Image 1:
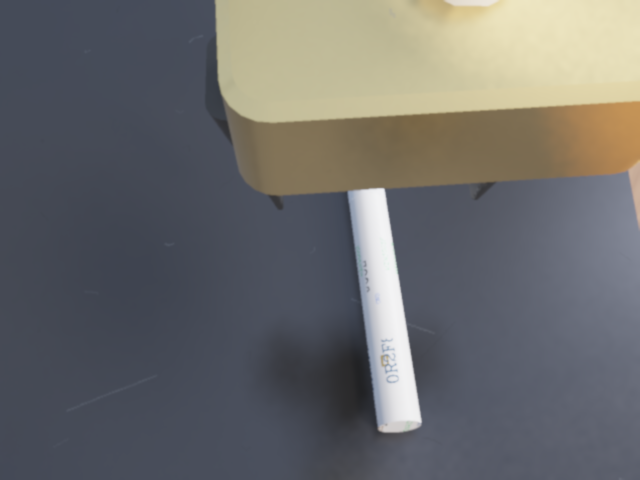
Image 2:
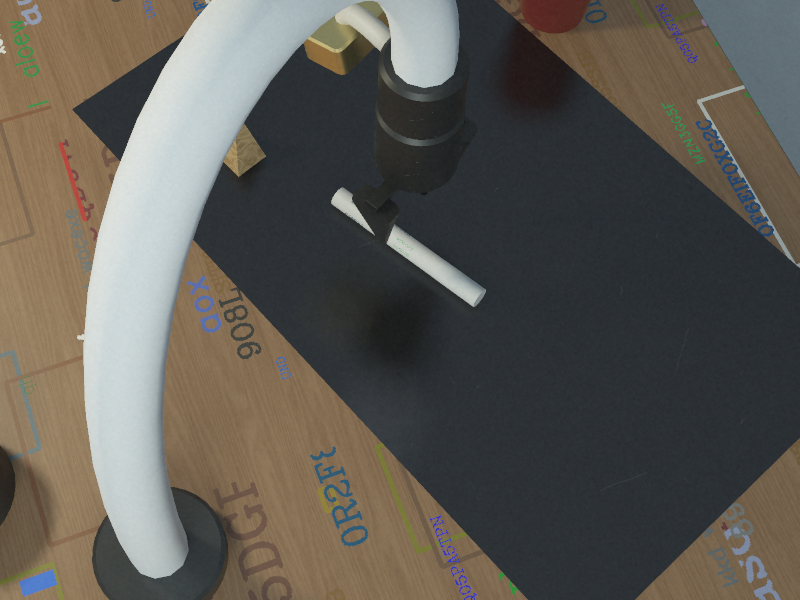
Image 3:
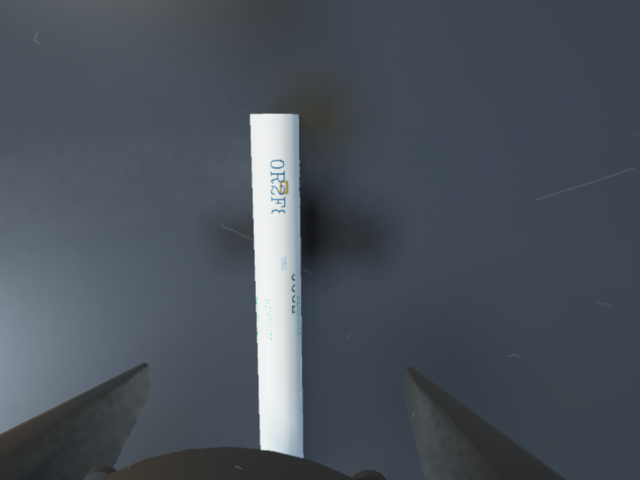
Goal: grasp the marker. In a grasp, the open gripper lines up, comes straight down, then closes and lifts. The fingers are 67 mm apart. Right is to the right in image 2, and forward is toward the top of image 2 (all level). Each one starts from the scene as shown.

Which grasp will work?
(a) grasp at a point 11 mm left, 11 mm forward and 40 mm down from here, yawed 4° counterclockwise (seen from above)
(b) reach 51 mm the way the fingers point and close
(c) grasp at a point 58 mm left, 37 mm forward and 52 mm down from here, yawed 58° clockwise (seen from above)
(b)

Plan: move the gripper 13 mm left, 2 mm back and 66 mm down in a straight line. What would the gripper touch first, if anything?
The table

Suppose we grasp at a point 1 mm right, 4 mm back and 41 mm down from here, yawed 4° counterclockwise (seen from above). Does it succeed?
No.

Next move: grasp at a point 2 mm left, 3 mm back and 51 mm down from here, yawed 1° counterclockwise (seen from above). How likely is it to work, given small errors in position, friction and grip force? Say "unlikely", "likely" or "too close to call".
too close to call

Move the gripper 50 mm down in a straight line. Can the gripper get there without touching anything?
Yes.

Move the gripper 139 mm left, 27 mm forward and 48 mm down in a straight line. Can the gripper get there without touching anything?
Yes

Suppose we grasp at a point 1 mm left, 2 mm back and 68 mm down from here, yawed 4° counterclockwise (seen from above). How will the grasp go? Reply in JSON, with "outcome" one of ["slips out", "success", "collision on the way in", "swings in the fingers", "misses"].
{"outcome": "collision on the way in"}
